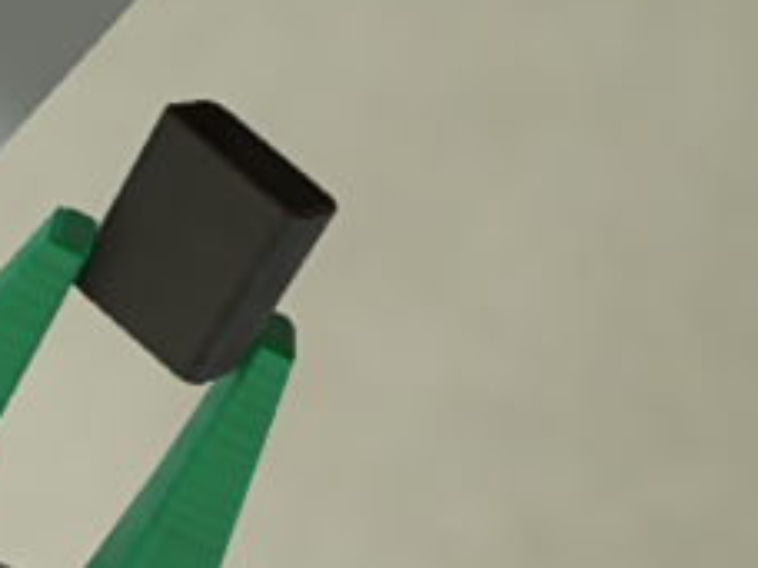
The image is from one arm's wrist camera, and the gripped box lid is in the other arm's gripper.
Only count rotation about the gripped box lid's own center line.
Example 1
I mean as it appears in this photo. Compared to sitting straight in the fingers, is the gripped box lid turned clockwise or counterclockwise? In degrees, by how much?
31° clockwise
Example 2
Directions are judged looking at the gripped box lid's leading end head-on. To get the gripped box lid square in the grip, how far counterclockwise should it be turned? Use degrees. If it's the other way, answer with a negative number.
31
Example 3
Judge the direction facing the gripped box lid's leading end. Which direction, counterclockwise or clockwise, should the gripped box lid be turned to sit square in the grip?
Counterclockwise
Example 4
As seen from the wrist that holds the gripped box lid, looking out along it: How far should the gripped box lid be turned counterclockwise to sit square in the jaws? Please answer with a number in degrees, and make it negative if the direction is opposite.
-31
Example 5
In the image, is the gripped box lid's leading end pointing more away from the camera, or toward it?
Toward
